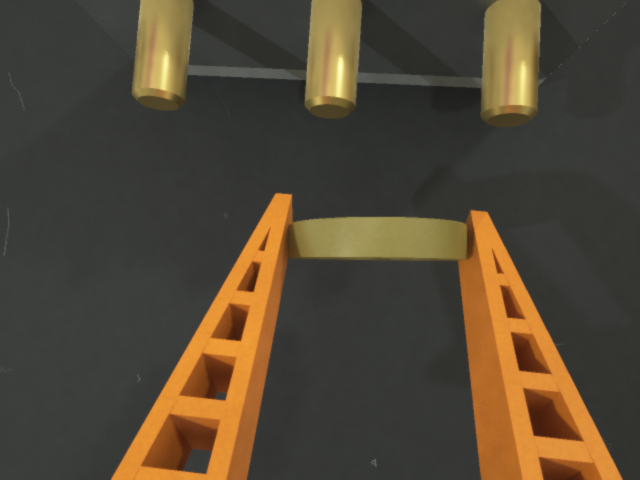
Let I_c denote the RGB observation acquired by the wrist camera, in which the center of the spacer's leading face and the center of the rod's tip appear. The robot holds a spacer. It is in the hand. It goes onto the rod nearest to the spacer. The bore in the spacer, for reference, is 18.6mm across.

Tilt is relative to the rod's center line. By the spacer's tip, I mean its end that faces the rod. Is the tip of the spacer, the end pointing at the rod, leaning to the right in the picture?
No

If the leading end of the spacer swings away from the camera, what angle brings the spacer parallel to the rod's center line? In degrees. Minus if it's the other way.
1
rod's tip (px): (329, 111)

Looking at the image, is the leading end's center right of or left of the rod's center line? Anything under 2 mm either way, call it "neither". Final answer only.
right

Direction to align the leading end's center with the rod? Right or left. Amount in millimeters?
left, 15 mm
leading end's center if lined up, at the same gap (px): (322, 224)
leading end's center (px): (375, 226)
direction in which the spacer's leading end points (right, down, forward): [0.01, -1.00, 0.06]
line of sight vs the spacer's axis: 85°

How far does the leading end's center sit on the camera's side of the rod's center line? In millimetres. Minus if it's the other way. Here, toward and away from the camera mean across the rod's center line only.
4

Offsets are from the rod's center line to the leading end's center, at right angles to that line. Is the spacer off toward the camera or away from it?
toward
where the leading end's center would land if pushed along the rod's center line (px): (382, 108)
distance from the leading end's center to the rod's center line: 16 mm
